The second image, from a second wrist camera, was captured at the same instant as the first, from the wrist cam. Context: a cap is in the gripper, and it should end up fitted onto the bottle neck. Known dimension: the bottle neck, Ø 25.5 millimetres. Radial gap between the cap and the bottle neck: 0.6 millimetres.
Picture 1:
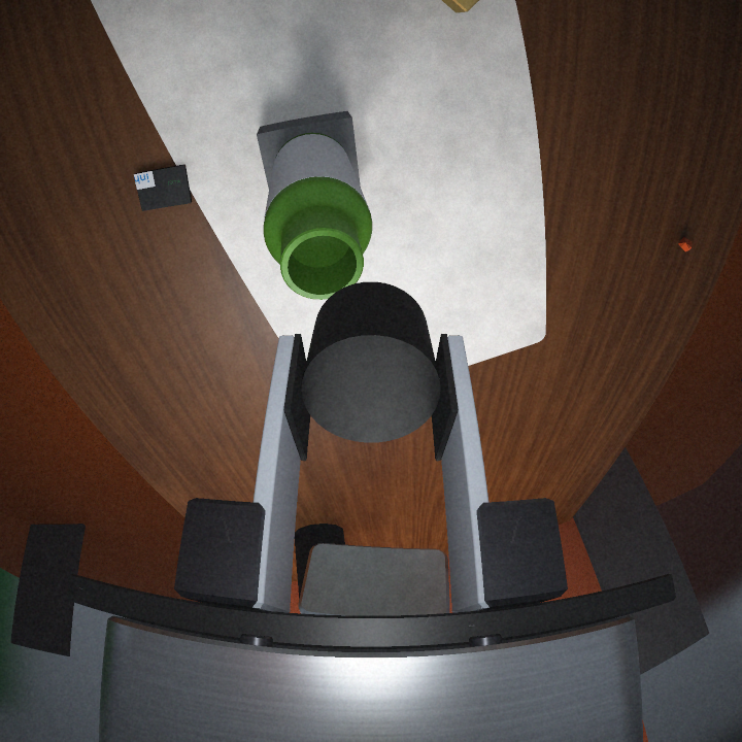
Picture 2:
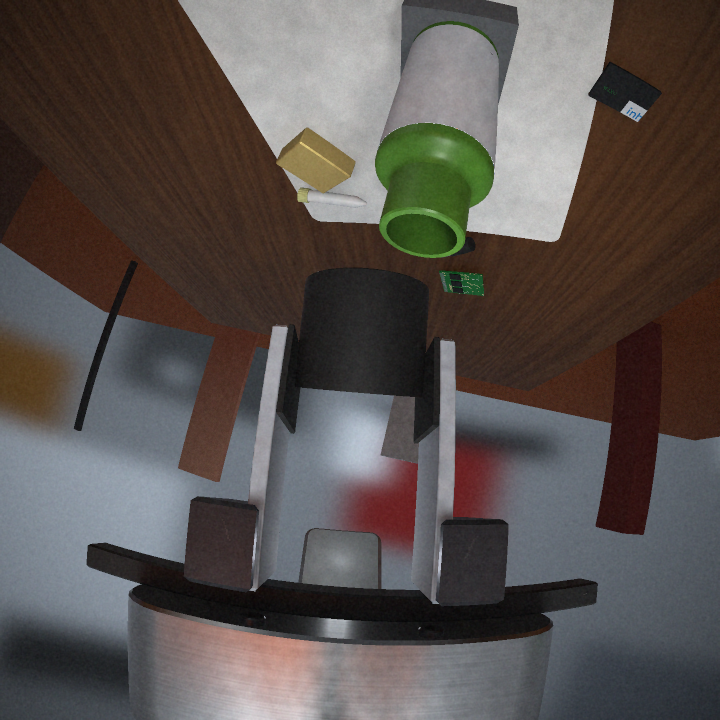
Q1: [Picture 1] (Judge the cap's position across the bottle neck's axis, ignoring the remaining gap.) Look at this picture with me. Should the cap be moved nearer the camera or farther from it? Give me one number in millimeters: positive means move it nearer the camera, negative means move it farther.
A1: +9.1 mm
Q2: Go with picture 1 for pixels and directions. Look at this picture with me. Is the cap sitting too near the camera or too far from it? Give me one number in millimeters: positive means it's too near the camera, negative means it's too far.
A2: -9.1 mm
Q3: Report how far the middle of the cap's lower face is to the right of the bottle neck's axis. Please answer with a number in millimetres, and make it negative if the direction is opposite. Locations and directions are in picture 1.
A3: 10.2
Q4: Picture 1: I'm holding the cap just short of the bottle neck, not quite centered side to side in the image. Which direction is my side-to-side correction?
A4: Leftward.
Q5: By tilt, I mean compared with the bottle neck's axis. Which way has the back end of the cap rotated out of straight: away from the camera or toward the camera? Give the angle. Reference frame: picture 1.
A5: Toward the camera, 10°
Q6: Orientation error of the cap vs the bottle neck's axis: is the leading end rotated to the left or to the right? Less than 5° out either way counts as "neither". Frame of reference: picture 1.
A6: right
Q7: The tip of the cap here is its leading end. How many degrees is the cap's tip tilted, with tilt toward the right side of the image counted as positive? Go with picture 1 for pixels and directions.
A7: 8°
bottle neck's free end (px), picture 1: (322, 266)
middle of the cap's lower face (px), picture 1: (370, 332)
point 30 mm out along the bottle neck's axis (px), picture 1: (330, 329)
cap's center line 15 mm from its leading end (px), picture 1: (370, 365)
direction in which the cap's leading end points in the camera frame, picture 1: [0.00, -0.60, 0.80]
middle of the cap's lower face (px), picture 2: (367, 286)
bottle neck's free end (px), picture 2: (421, 235)
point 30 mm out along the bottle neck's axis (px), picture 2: (401, 330)
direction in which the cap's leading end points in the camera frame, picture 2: [0.08, -0.99, 0.08]
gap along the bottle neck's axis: 23.6 mm
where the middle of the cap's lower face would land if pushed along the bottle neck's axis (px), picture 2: (386, 211)
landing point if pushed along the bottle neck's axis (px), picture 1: (359, 284)
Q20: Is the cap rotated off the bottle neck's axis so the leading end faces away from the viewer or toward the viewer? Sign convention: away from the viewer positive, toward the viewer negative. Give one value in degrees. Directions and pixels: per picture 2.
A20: -10
